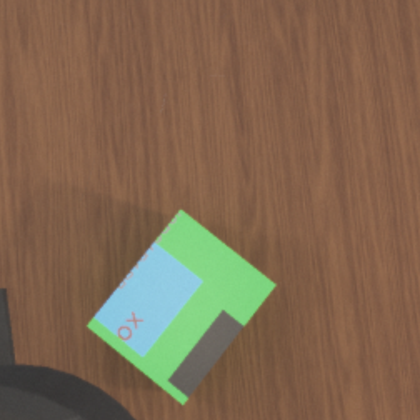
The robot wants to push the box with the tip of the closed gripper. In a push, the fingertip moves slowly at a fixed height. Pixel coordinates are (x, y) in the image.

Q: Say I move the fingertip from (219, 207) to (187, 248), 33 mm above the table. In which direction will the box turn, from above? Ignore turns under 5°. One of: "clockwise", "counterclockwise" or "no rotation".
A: counterclockwise
